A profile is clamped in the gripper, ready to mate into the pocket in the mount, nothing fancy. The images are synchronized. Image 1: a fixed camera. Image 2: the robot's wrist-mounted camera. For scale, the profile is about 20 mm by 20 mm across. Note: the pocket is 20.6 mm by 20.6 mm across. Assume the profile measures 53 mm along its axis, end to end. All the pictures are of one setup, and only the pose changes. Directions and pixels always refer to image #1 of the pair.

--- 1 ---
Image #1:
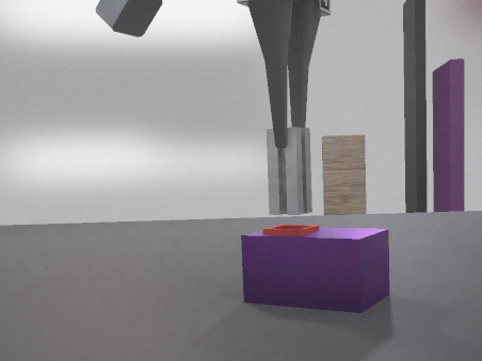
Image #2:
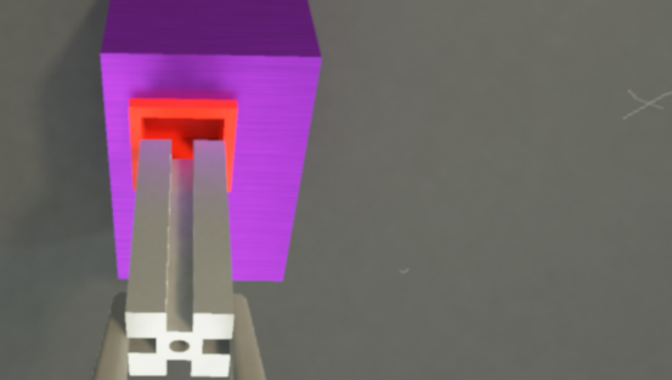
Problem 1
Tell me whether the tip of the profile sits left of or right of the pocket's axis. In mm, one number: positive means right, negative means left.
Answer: 0.0

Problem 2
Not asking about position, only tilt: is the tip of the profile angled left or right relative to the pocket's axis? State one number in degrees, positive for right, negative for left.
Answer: 0.0

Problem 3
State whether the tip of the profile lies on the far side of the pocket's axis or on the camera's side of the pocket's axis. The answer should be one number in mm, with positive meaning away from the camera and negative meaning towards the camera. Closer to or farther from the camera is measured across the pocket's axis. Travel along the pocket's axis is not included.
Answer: 0.0

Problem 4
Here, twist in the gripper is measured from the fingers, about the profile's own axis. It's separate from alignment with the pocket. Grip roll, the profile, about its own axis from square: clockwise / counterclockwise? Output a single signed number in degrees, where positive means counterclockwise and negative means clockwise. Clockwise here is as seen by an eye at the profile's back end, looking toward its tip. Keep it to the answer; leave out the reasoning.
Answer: 0.0

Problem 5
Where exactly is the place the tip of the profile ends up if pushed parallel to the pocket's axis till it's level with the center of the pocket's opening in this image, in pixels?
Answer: (291, 227)

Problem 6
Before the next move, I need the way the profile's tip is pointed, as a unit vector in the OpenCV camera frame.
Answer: [0.03, 0.99, 0.10]

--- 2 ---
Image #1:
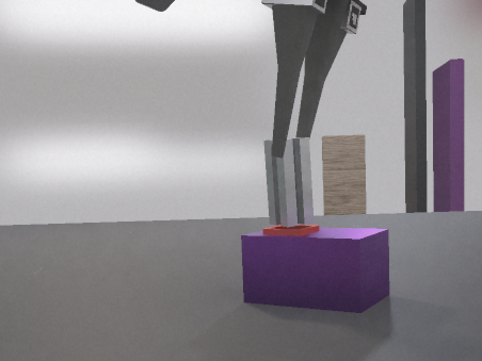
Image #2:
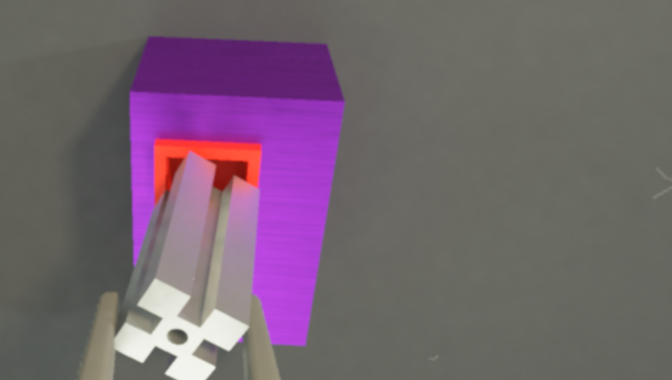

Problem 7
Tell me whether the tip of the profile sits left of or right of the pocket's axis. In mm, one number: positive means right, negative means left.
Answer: +0.2

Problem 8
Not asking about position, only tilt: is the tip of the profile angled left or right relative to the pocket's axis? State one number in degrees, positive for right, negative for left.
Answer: +1.7

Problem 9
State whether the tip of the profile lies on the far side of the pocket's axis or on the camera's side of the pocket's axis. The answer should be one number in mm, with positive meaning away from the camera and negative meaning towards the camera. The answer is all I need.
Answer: -0.1

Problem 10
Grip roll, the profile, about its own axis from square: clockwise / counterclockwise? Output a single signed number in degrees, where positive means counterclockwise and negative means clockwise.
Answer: -27.6

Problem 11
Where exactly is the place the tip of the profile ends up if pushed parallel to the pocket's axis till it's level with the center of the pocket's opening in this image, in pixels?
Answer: (291, 227)

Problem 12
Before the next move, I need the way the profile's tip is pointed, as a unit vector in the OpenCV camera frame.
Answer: [0.07, 0.99, 0.15]

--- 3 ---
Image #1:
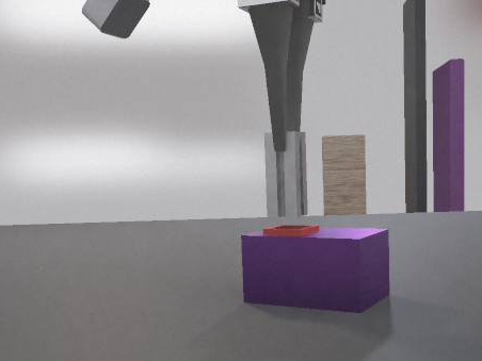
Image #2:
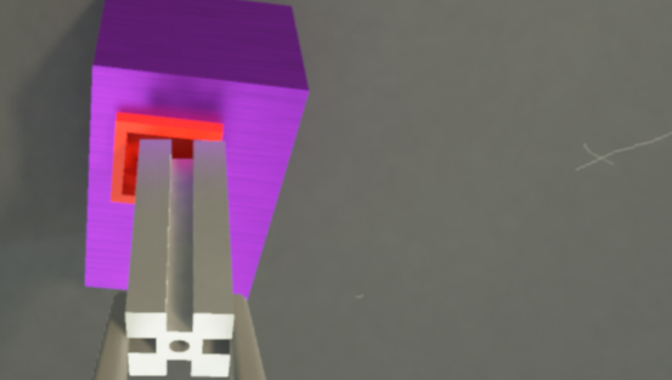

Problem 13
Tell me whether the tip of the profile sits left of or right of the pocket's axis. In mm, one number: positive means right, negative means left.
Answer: -2.1

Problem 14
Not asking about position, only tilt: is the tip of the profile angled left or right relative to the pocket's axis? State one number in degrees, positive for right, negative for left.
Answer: 0.0

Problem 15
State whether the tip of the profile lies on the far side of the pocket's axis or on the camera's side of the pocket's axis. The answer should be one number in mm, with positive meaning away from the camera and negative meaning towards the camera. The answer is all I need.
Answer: +5.7

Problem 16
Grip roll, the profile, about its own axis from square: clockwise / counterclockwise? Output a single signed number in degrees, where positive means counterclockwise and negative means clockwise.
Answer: 0.0

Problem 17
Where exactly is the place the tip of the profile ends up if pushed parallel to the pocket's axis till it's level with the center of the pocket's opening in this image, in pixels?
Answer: (288, 226)

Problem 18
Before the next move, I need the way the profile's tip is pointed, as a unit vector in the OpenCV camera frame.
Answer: [0.03, 0.99, 0.10]
